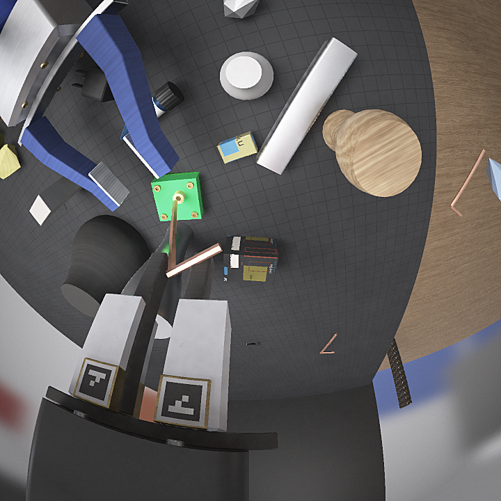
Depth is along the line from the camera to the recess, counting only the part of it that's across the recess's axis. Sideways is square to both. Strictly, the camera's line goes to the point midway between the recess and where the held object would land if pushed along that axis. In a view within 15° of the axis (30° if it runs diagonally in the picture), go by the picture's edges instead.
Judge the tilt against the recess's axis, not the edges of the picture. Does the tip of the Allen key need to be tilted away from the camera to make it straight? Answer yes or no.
no
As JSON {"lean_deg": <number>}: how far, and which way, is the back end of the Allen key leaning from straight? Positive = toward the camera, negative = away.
{"lean_deg": 8}
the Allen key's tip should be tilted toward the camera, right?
yes
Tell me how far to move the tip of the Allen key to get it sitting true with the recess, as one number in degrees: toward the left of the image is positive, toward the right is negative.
-9°
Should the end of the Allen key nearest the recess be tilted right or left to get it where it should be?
right
